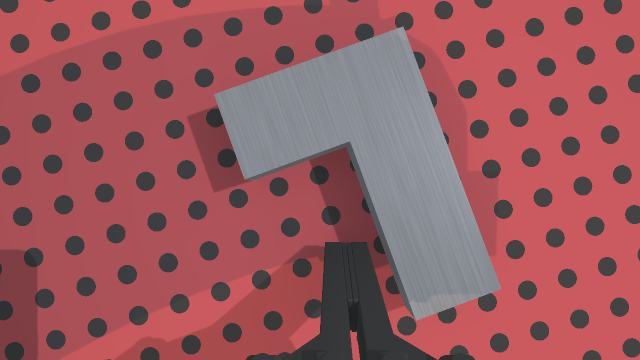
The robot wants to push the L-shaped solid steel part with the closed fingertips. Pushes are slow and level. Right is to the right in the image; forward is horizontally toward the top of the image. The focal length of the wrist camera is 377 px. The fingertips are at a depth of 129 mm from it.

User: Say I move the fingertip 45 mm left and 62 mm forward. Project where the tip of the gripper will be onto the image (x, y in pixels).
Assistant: (213, 75)

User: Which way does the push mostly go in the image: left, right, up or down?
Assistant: up

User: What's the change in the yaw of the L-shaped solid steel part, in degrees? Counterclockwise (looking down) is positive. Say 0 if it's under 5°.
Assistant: -39

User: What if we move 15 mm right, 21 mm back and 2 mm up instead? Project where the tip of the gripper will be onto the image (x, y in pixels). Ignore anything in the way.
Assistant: (390, 321)

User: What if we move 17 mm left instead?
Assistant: (296, 256)

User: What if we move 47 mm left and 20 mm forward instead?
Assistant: (207, 198)

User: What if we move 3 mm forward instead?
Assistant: (345, 248)
